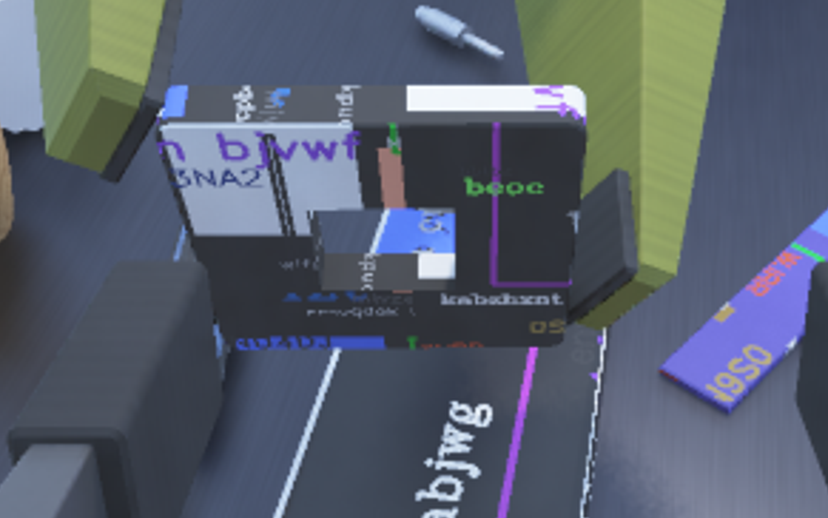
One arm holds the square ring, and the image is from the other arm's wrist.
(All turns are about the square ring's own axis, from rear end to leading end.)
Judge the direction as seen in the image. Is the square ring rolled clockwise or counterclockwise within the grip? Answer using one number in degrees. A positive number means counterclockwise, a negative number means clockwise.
31
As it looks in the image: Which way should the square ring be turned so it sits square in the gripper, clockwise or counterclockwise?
Clockwise
